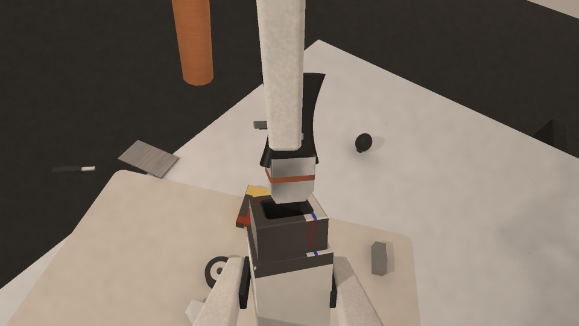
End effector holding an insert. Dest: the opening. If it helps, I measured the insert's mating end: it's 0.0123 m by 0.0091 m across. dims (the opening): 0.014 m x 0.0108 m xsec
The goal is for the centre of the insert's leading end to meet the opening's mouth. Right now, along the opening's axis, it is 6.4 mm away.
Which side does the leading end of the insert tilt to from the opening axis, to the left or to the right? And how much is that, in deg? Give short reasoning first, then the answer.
Leading end at (288, 197)
10 mm back along its center line: (289, 165)
If it were straight, that would be at (287, 165)
The difference has a component of 1.8 px to the right
At about 3.6 px/mm, that's 1.8 / 3.6 = 0.5 mm
Its tail end leans asin(0.5 / 10) = 3° that way, so its leading end points to the left
Answer: 3° left

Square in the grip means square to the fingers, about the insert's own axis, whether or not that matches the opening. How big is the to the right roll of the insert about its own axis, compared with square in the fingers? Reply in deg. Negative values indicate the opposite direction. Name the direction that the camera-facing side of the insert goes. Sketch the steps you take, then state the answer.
Across its leading end, its midline runs from (273, 198) to (302, 195)
Square in the fingers, that would run from (273, 196) to (303, 197)
So it's rolled about 15° to the right
Answer: +15

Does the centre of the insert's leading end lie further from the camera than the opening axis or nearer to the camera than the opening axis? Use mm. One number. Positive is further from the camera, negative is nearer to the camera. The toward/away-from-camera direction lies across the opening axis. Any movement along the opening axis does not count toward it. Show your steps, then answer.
Leading end at (288, 197), opening at (286, 206)
Gap along the axis ≈ 6.4 mm
Pushed straight in, it lands at (288, 215)
Its miss has a component of 9.4 px nearer to the camera
Scale that way ≈ 1.75 px/mm
Offset = 9.4 / 1.75 = 5.4 mm
Answer: -5.4
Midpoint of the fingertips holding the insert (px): (286, 137)
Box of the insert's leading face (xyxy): [271, 190, 306, 203]
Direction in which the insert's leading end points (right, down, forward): [-0.04, 0.93, 0.36]
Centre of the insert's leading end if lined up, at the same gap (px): (285, 188)
